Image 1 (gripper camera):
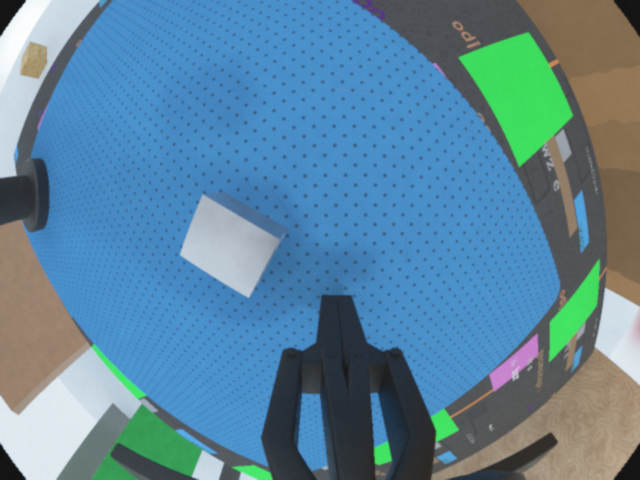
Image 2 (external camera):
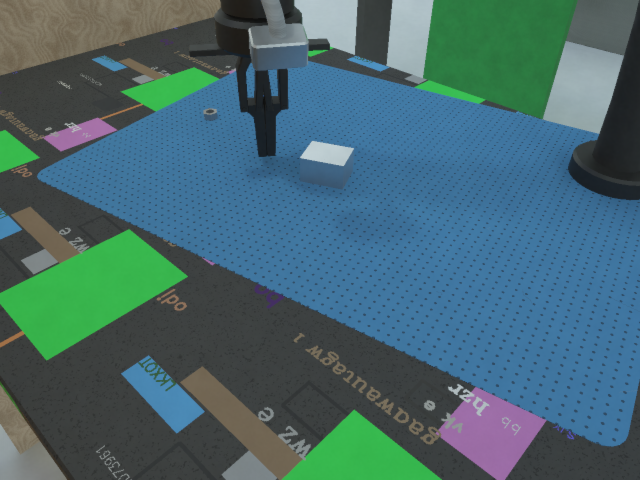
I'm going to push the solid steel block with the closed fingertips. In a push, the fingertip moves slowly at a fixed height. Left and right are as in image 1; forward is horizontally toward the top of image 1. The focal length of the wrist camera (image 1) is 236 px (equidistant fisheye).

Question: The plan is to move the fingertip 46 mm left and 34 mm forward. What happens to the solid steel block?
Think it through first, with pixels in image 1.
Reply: The push goes from (335, 308) to (257, 255).
In image 1, it goes mostly left.
The center of mass is at (234, 241).
The push's line passes through the center of mass.
Pushing left, through the center of mass, slides it with almost no turn.
Answer: It slides along with almost no turn.

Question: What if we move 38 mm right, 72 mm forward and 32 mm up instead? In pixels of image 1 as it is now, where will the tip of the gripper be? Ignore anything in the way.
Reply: (431, 191)
